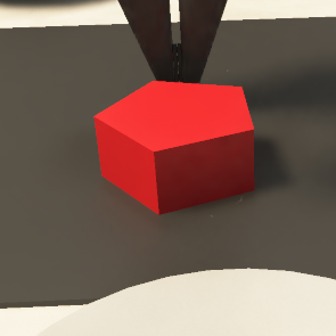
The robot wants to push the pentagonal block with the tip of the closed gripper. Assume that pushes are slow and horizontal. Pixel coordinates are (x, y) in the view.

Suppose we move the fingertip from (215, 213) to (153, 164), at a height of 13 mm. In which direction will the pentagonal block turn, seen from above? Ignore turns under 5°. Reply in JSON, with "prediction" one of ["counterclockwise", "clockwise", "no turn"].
{"prediction": "clockwise"}
